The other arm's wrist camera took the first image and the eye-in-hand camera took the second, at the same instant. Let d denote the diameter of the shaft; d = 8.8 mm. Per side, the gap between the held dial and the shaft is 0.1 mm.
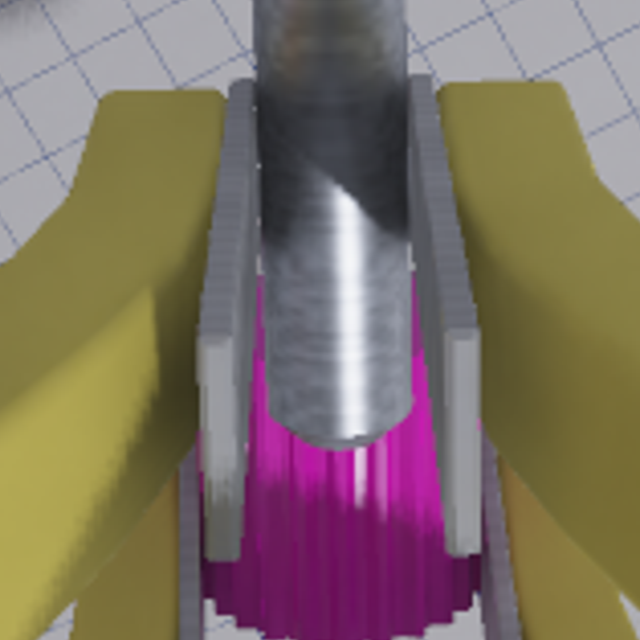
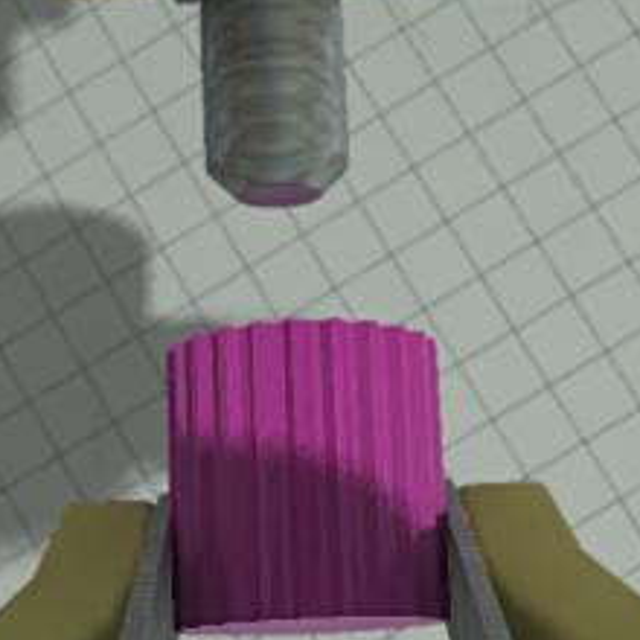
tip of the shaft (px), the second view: (279, 196)
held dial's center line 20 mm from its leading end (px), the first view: (341, 562)
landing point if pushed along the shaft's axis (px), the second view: (299, 298)
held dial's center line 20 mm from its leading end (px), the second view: (312, 609)
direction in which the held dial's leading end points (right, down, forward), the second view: [-0.04, -0.98, 0.17]
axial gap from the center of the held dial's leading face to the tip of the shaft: 4.3 mm
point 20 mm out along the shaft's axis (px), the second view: (294, 525)
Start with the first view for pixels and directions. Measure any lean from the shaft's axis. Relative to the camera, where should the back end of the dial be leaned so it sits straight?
Away from the camera
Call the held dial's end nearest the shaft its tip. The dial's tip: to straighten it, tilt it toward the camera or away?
Toward, by 2.6°.
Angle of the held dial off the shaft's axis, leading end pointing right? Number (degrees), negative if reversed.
0.3
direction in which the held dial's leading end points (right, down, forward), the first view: [-0.02, -0.97, -0.24]
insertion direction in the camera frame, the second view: [-0.05, -0.99, 0.13]
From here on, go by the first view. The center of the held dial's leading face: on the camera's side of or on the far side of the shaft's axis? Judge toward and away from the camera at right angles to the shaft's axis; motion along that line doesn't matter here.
far side
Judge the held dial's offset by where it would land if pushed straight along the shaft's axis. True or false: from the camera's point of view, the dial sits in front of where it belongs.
False
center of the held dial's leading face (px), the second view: (302, 352)
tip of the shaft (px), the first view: (340, 430)
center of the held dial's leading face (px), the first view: (336, 311)
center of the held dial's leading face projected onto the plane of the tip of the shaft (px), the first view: (335, 256)
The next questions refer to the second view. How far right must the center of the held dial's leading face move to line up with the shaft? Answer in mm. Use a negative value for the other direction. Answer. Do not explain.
-1.1
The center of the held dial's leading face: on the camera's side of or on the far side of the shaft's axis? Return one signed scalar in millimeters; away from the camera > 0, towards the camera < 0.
28.0
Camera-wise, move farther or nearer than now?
Nearer
